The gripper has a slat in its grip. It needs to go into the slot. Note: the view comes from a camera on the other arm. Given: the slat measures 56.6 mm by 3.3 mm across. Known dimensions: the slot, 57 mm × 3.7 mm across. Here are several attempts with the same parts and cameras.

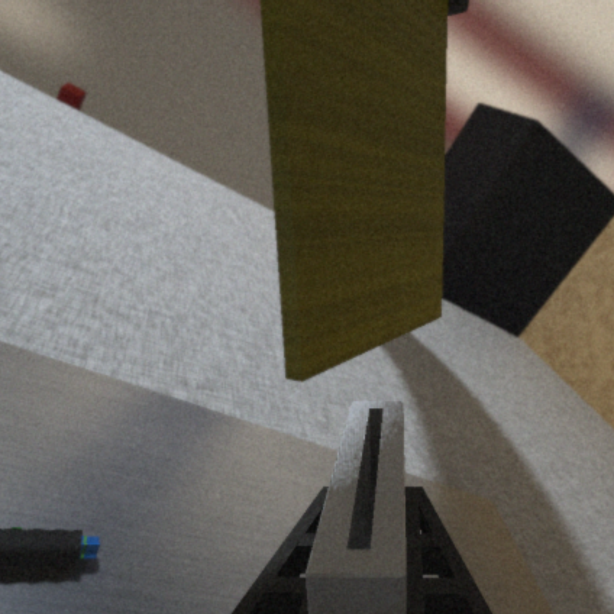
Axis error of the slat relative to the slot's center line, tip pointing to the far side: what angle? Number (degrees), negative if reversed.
0

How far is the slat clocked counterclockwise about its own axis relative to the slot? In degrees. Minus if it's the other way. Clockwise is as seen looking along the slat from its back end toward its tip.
-27

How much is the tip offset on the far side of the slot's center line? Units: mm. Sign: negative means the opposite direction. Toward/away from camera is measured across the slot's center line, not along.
4.8

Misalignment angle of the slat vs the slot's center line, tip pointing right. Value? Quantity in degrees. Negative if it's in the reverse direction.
0
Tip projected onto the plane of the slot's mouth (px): [383, 448]
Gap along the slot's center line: 24.5 mm

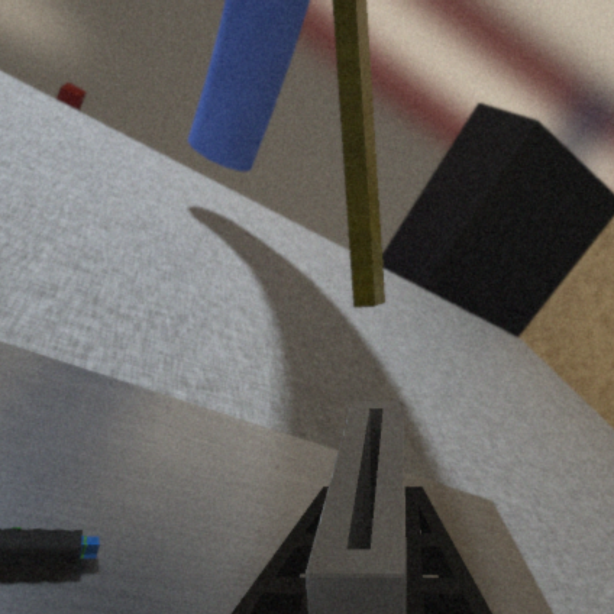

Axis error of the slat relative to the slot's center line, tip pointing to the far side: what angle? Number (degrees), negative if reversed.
-9

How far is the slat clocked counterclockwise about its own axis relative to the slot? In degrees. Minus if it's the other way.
1

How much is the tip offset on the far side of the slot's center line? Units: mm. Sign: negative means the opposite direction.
8.0

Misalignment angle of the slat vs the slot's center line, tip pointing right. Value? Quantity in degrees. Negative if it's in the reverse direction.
3
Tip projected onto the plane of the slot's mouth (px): [376, 442]
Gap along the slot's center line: 31.7 mm

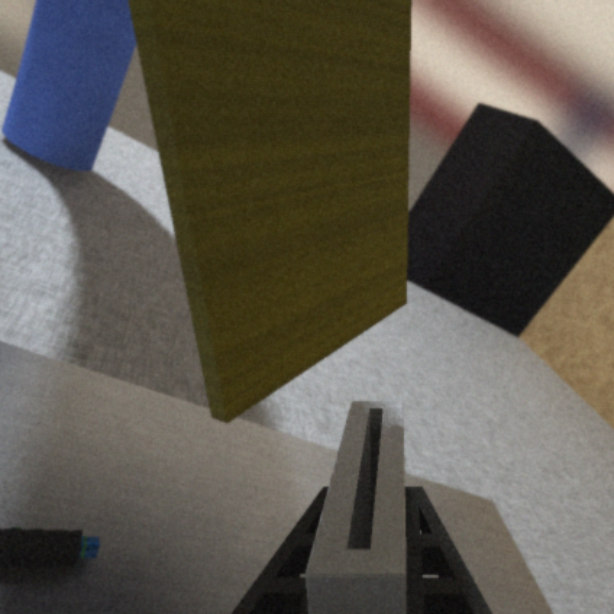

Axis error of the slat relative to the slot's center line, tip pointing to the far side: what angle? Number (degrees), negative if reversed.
11

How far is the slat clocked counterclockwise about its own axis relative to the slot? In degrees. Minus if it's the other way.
-29

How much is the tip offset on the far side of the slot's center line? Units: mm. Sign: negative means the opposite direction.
-0.2

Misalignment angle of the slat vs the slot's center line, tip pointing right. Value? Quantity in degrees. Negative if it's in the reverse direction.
1
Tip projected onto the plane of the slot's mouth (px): [335, 461]
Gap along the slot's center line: 24.6 mm

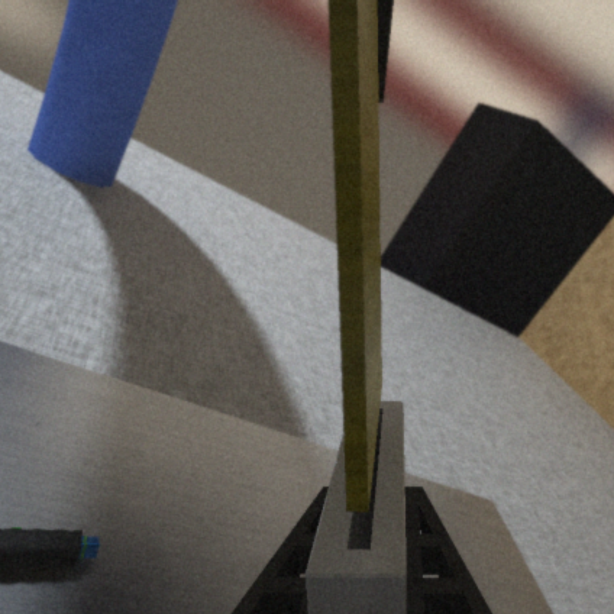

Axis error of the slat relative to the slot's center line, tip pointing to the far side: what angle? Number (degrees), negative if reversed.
0

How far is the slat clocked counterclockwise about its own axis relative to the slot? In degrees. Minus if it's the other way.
0

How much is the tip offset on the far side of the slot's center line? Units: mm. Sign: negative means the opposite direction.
0.0

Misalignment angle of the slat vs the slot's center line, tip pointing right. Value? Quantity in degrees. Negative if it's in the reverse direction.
0
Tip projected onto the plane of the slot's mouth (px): [369, 459]
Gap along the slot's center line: 6.4 mm

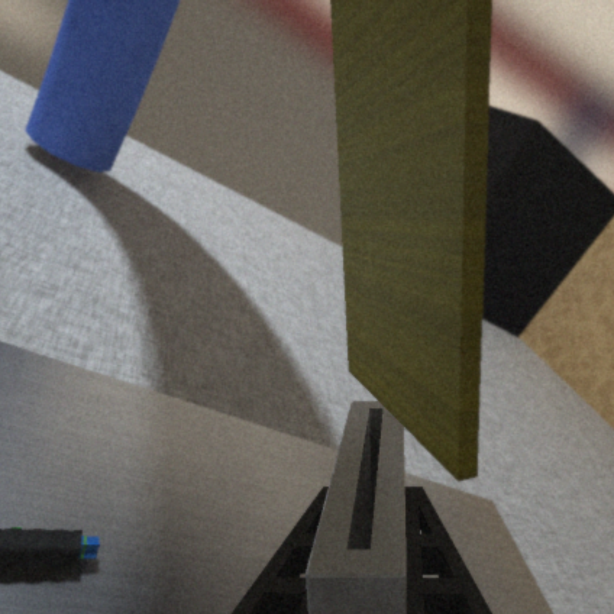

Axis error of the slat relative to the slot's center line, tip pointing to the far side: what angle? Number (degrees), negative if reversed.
1

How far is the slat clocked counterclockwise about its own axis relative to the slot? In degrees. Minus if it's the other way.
23

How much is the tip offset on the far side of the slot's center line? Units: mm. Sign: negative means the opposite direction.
-1.0

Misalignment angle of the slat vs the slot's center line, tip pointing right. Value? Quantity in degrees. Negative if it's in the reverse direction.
1
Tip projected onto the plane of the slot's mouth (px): [396, 461]
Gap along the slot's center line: 11.3 mm

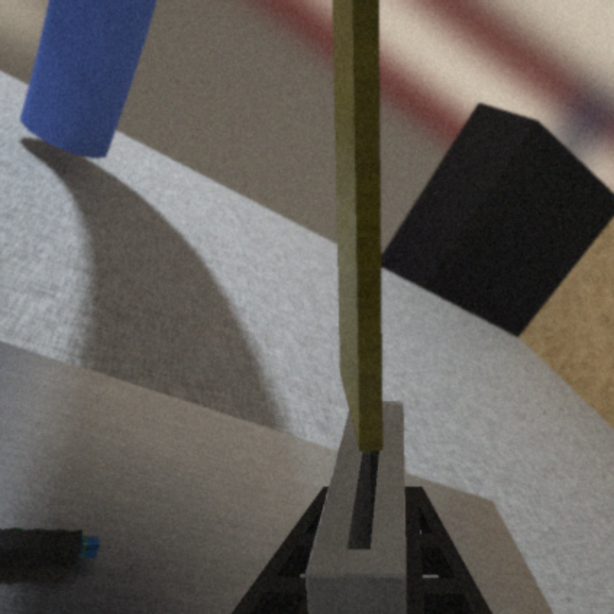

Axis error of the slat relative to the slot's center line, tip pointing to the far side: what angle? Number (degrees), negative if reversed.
-7

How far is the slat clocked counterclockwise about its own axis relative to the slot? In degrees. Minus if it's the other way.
10

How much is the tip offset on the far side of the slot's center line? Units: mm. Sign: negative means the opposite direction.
-1.7

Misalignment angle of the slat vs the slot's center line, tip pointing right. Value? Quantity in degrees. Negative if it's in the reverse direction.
-1
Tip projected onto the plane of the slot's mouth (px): [357, 464]
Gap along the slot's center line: 13.8 mm

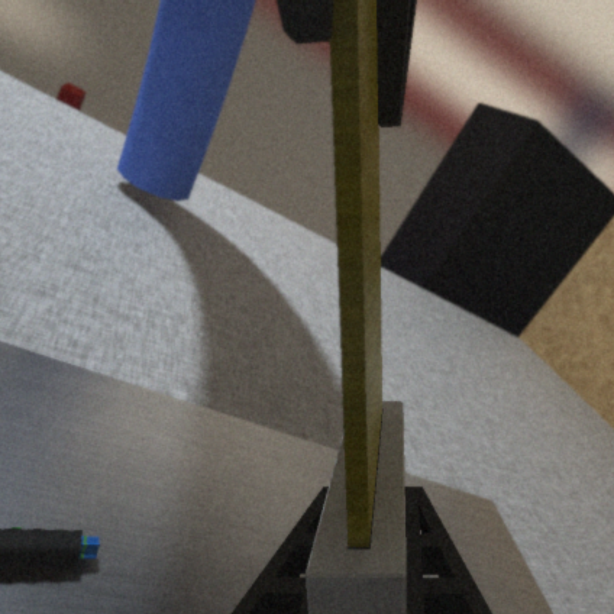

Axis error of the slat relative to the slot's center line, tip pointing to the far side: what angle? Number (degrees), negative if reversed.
0

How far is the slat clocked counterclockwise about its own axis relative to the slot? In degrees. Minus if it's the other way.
0

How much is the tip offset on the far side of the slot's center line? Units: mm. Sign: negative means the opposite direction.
0.1

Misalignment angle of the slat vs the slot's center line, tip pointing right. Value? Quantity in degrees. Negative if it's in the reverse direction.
0
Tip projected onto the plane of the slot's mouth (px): [369, 459]
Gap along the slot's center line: 0.2 mm

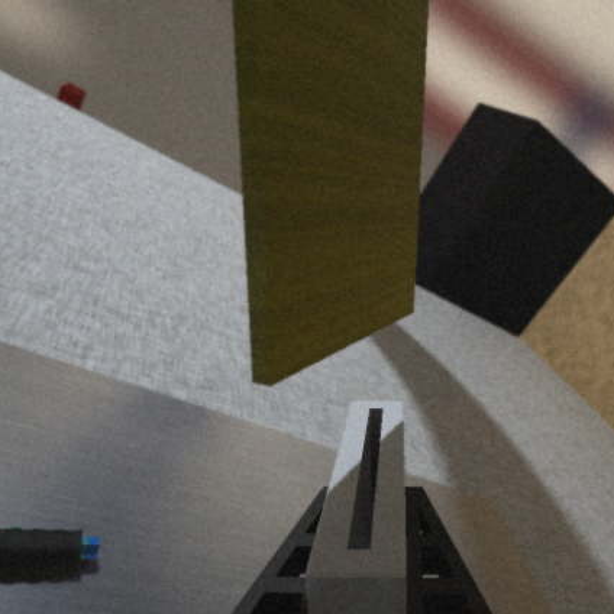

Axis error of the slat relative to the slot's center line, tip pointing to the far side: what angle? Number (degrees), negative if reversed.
2

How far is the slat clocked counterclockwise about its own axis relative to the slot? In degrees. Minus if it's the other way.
-23

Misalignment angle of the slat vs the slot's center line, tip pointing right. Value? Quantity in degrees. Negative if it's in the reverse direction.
-2
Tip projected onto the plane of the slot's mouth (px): [357, 459]
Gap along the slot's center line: 26.2 mm
